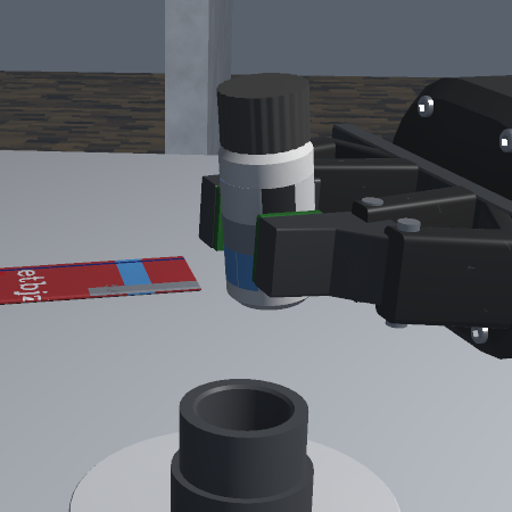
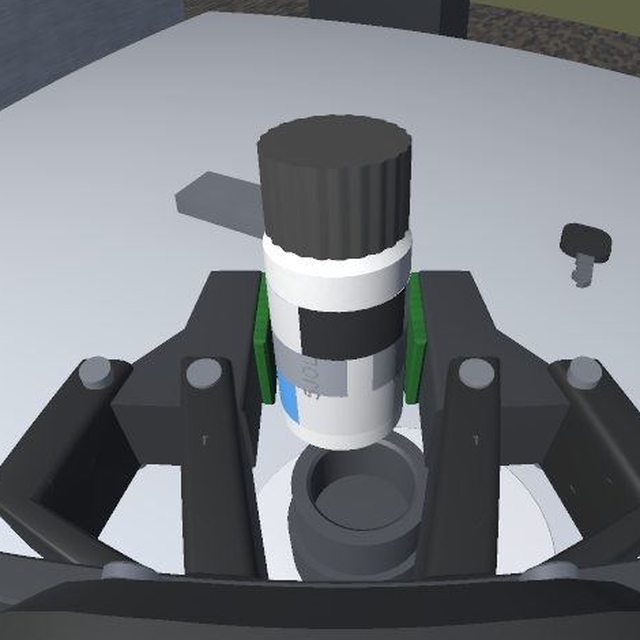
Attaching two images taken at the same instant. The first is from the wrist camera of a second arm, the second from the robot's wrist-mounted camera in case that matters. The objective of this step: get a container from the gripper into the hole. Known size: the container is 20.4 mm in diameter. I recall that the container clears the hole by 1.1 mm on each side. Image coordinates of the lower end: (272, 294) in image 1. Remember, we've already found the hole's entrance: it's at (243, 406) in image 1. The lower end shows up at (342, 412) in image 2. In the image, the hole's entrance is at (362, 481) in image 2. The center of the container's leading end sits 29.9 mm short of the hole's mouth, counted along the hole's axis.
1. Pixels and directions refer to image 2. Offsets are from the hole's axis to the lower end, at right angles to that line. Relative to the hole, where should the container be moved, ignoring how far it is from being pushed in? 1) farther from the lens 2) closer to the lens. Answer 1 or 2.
1
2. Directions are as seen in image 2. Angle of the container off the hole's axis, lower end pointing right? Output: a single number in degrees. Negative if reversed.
1.0
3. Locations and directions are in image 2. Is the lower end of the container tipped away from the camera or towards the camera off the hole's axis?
towards
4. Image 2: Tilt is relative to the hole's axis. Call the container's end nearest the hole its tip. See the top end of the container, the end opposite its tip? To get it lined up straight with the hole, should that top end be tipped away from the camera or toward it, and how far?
Toward the camera, 5.1 degrees.
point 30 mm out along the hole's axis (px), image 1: (246, 290)
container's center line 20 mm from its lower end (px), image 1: (268, 212)
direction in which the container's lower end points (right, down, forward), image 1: [0.09, 0.89, 0.45]
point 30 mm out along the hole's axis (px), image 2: (366, 391)
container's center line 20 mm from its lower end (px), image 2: (339, 319)
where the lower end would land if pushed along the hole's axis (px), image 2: (343, 499)
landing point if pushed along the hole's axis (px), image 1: (267, 411)
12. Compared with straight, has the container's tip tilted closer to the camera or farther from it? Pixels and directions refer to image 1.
Farther from the camera.
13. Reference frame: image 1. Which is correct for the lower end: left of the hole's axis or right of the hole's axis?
right
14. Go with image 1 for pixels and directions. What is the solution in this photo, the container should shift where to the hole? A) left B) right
A
